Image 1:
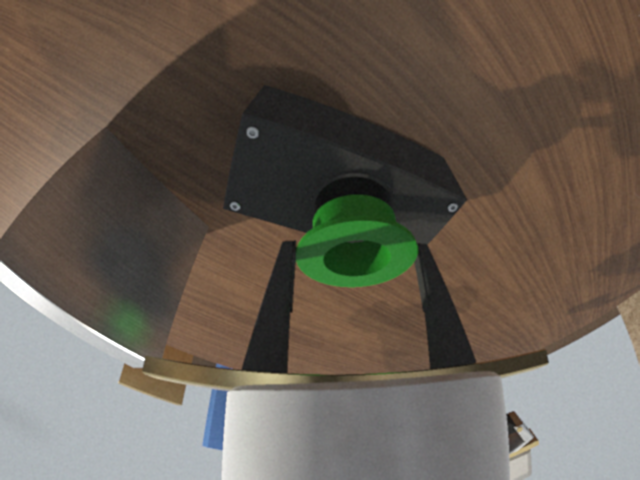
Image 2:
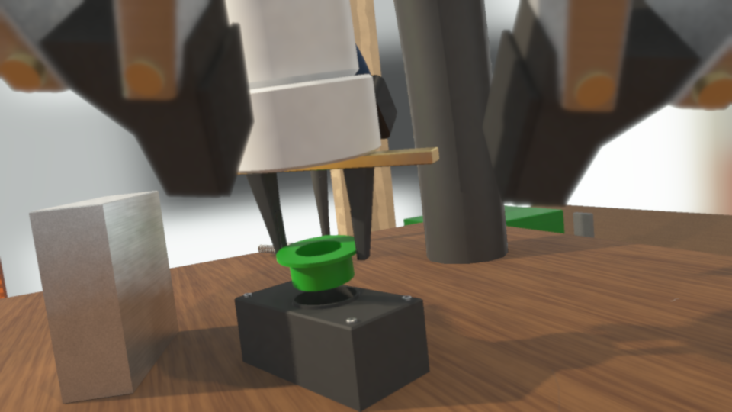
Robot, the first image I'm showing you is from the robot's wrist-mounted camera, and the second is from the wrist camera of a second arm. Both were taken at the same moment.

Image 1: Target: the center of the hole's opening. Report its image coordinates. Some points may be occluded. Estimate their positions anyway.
(353, 209)
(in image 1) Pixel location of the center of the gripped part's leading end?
(354, 224)
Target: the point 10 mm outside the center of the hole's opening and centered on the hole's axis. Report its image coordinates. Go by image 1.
(354, 226)
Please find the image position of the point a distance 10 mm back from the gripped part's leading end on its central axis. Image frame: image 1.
(356, 245)
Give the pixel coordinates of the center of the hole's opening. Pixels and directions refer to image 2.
(325, 295)
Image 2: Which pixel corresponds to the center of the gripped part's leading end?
(323, 278)
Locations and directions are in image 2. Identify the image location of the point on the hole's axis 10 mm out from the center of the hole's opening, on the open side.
(323, 276)
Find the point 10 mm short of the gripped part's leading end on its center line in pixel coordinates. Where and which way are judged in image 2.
(320, 259)
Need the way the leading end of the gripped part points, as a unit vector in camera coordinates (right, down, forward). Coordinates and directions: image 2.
[0.13, 0.96, 0.23]
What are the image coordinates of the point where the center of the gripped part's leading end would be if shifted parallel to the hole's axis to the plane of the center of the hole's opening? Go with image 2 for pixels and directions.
(325, 295)
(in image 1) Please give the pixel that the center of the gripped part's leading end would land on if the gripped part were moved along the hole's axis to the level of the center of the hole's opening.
(353, 209)
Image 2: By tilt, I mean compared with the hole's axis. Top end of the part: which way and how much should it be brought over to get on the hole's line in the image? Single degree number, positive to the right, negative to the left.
2°
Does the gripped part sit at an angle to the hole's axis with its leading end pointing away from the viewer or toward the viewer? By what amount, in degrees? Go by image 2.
away, 7°
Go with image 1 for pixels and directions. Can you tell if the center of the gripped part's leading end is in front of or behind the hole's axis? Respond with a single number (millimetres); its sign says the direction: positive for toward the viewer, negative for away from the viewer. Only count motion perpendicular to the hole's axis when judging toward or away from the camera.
0
